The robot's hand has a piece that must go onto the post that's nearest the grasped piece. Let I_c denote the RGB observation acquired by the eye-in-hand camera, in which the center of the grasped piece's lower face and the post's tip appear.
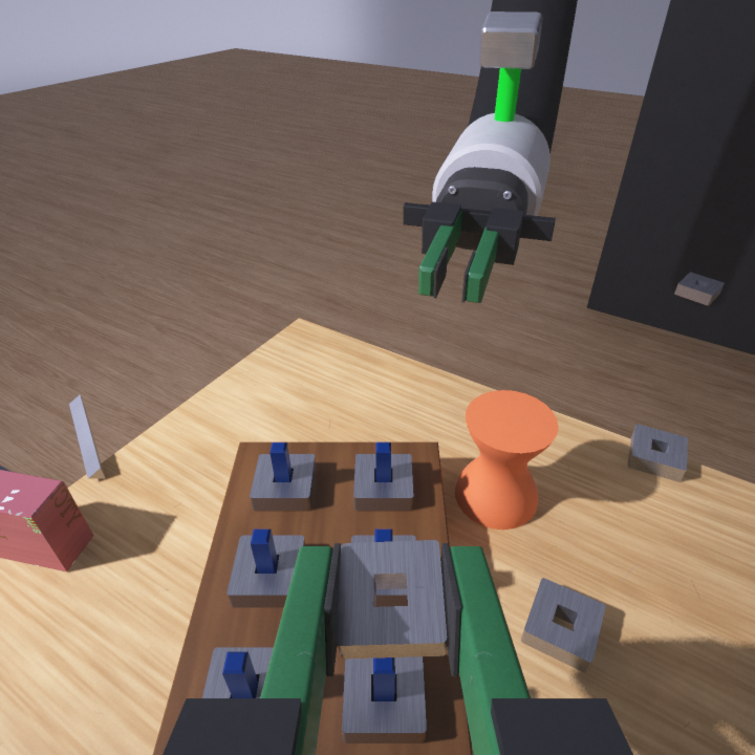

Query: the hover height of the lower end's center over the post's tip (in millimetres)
34.5 mm
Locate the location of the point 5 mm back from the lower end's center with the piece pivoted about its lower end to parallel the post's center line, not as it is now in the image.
(392, 594)
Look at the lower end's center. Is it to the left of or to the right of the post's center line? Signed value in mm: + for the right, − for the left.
2.1
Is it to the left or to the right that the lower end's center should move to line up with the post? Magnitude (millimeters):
Left, 2.1 mm
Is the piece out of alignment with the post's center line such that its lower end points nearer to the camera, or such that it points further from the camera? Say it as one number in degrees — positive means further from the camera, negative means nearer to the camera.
6
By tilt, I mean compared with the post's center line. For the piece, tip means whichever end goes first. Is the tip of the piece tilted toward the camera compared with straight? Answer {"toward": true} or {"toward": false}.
{"toward": false}
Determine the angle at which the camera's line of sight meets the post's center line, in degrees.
24 degrees
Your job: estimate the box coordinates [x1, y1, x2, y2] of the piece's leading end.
[340, 556, 447, 659]
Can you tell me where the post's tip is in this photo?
(384, 661)
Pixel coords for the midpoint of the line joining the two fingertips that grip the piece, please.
(391, 572)
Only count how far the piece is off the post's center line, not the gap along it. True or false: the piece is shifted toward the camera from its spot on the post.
True
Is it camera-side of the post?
Yes.
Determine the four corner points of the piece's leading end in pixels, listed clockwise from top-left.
(345, 559), (438, 556), (447, 656), (340, 659)
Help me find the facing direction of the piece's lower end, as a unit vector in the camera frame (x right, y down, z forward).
[0.07, 0.70, 0.71]
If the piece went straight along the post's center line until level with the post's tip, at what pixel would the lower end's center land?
(391, 665)
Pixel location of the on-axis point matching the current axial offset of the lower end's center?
(384, 600)
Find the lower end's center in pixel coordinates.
(392, 604)
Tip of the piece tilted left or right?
Right
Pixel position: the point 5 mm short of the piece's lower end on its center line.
(391, 596)
